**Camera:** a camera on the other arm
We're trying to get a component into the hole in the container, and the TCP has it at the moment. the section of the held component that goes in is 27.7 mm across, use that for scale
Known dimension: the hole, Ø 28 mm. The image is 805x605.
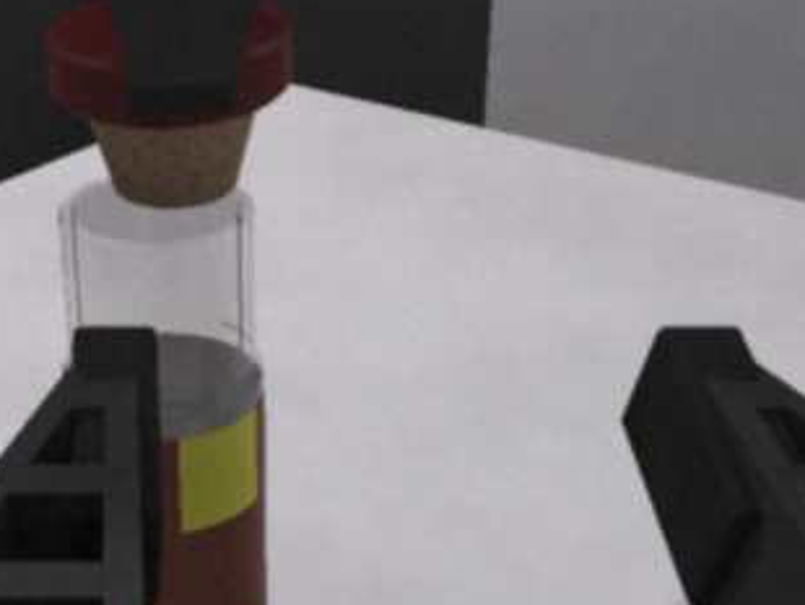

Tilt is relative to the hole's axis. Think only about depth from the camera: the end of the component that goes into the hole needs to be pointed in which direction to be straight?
Toward the camera

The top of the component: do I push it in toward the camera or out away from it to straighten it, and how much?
Out away from the camera, 3.0 degrees

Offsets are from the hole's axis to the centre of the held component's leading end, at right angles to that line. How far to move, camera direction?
5 mm toward the camera.

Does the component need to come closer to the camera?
Yes.

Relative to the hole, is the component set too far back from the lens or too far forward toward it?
Too far back from the lens, 5 mm.

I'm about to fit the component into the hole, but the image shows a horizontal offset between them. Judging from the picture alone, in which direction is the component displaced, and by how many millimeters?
Right, 3 mm.

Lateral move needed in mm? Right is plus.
-3 mm
